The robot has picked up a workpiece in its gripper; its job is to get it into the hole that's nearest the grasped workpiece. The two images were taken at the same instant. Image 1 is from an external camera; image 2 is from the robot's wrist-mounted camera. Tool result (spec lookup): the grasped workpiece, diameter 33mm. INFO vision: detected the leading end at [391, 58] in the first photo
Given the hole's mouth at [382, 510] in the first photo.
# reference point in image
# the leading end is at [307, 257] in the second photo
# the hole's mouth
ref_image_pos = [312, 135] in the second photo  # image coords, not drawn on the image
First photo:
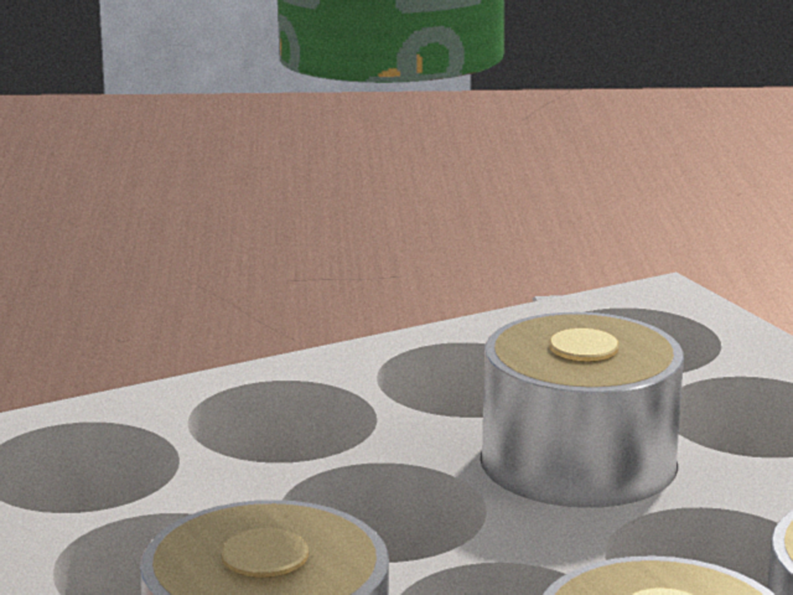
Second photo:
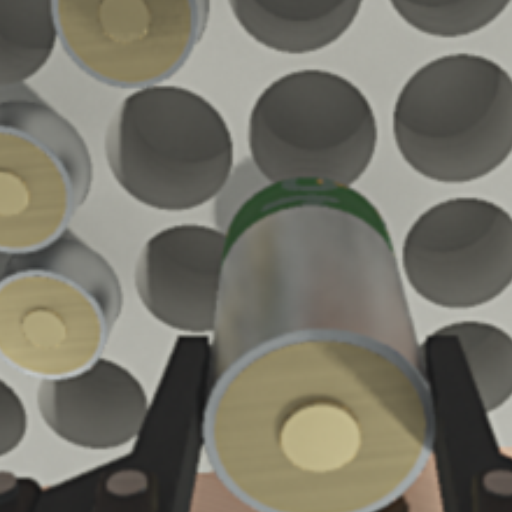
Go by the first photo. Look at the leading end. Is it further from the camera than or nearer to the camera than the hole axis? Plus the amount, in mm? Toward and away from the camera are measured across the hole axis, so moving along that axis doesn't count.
0 mm

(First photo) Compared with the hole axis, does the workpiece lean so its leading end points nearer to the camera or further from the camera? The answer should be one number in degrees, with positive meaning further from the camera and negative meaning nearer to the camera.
-2

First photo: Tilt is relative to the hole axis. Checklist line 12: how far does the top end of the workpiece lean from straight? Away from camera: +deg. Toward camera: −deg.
2°

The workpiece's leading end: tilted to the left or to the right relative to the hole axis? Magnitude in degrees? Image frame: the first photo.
right, 1°

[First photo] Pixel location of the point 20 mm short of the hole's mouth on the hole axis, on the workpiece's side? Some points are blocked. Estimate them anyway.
[382, 398]

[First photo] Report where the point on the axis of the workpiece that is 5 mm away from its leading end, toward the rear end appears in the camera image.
[390, 24]

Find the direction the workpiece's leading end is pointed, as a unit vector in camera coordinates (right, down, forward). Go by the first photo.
[0.02, 0.94, 0.34]

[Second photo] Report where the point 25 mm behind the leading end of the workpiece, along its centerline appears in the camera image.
[311, 316]

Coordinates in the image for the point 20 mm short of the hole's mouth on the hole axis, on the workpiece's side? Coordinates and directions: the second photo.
[311, 160]

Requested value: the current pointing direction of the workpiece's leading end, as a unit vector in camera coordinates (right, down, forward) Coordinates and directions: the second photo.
[-0.04, -0.51, 0.86]

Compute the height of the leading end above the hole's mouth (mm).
75 mm

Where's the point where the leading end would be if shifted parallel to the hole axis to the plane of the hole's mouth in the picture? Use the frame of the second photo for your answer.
[312, 140]

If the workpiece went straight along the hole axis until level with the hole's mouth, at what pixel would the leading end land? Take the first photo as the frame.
[389, 509]
